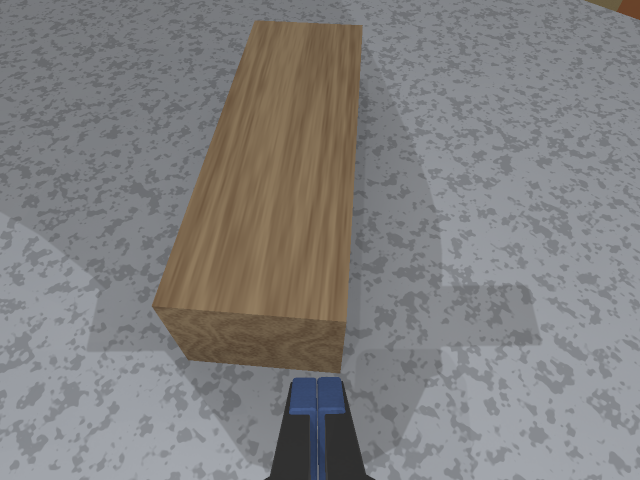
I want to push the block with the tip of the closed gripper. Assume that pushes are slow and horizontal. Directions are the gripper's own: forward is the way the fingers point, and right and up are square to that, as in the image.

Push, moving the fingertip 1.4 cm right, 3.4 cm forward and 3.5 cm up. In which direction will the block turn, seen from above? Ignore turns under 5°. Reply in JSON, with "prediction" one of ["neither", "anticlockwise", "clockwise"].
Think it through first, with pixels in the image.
The push goes from (317, 409) to (354, 272).
In the image, it goes mostly up.
The center of mass is at (289, 165).
The push's line passes right of the center of mass.
Pushing up, right of the center of mass, turns it counterclockwise.
Answer: {"prediction": "anticlockwise"}
